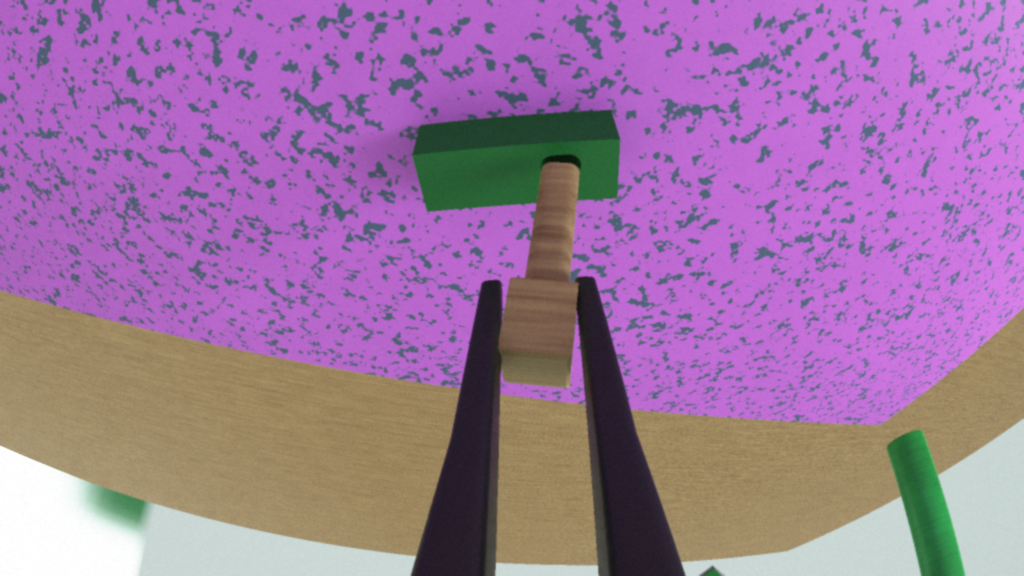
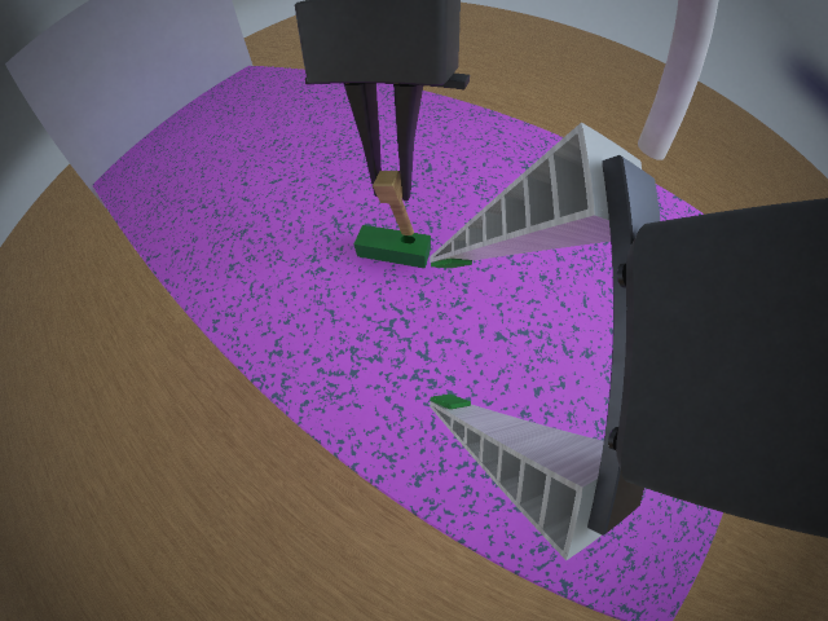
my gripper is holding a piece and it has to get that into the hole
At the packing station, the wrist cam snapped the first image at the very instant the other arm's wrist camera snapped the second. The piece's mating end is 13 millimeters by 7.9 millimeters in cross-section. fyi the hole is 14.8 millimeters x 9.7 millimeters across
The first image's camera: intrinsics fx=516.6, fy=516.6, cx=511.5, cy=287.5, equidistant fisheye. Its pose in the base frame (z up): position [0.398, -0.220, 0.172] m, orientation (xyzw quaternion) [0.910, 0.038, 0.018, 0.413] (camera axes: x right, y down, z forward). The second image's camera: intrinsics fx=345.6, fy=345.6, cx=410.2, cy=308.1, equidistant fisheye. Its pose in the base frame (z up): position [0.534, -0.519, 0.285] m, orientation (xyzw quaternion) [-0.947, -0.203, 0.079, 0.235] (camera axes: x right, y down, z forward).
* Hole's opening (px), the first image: (560, 166)
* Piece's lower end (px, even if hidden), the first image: (560, 170)
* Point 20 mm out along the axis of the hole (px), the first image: (565, 201)
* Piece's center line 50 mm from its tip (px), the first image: (546, 288)
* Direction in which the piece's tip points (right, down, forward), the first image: [0.14, -0.81, 0.56]
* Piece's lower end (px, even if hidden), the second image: (407, 232)
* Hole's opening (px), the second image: (407, 239)
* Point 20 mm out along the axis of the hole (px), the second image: (406, 226)
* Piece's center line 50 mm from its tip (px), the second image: (394, 198)
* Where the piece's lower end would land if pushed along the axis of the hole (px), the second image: (408, 237)
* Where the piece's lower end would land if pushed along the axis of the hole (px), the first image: (559, 158)

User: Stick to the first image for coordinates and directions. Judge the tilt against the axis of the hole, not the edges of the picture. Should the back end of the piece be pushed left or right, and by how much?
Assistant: Right, 9.2°

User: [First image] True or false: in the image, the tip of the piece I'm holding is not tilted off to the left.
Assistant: True

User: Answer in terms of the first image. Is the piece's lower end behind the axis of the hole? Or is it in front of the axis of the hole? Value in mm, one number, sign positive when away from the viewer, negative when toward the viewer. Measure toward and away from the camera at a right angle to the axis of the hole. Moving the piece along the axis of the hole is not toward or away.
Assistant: -3

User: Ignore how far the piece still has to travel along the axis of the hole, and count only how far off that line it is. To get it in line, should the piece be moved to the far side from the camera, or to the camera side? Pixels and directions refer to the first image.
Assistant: To the far side from the camera, 3 mm.

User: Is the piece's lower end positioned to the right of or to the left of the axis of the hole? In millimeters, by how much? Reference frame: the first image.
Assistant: 0 mm

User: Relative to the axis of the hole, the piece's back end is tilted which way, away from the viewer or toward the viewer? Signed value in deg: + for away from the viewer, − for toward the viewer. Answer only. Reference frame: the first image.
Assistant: 5.0

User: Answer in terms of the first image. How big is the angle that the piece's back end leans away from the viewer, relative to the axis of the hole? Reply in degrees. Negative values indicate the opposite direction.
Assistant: 5.0

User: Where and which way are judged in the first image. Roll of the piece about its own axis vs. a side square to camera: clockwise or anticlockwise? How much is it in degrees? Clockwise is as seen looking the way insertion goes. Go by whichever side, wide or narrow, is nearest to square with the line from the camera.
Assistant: Anticlockwise, 5.2°

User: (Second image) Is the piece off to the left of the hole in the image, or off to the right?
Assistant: It's off to the right.

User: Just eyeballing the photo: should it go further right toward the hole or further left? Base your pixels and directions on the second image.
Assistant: It should go further left.
